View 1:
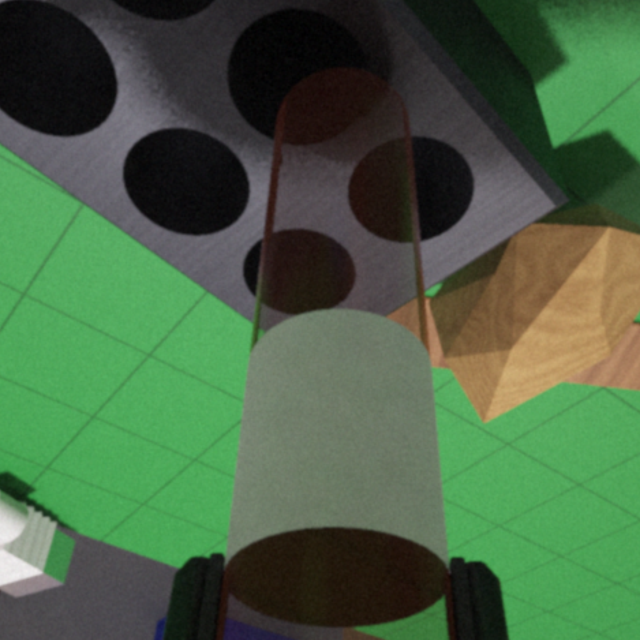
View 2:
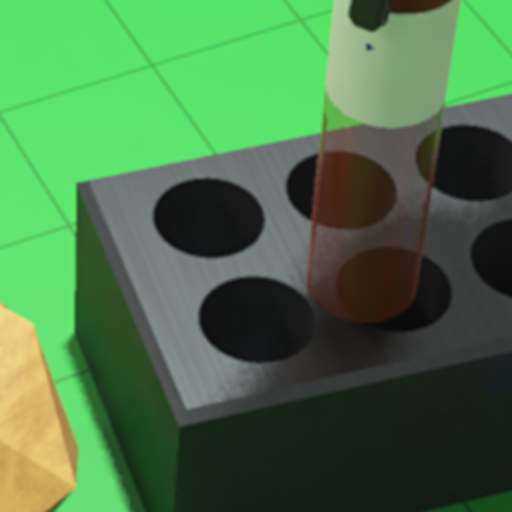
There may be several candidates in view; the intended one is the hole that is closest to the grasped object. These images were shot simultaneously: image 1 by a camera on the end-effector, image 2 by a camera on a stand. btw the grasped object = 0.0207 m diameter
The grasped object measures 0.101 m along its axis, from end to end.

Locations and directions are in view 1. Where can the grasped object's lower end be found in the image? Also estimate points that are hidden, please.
(343, 128)
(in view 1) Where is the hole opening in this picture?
(298, 81)
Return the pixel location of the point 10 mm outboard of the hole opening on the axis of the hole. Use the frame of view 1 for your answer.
(295, 115)
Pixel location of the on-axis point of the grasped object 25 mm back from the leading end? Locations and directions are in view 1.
(341, 231)
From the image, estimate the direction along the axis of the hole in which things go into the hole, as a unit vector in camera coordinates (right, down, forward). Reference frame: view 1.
[0.02, -0.77, 0.64]
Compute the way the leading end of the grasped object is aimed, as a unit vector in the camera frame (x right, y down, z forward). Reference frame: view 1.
[0.02, -0.77, 0.63]
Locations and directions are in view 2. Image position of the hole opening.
(393, 288)
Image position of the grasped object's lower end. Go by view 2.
(360, 284)
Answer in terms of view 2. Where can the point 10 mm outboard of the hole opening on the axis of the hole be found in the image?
(399, 253)
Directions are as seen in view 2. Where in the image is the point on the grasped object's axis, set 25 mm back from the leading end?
(372, 190)
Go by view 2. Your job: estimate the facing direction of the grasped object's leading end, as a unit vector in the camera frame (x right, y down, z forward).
[0.02, 0.70, 0.71]
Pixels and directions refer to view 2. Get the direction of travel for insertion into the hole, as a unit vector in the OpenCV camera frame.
[0.01, 0.70, 0.72]
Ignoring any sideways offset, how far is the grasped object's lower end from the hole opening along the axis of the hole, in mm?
5.8 mm
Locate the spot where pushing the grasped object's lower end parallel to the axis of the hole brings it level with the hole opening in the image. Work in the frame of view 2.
(357, 305)
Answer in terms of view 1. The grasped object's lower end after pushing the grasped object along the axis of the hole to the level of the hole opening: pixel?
(343, 109)
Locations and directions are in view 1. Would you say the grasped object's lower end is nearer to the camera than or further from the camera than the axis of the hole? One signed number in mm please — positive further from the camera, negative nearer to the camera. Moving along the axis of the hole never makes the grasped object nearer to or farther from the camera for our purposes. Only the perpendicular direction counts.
+4.1
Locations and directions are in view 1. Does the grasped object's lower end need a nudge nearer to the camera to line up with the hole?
yes
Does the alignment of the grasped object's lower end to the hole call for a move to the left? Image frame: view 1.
yes
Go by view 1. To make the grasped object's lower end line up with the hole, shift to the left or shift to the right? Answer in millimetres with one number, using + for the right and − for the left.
-7.3
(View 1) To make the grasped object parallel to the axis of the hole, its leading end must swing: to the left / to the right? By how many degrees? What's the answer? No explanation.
0°
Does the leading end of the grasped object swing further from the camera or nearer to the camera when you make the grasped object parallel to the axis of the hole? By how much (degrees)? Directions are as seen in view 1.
further, 1°
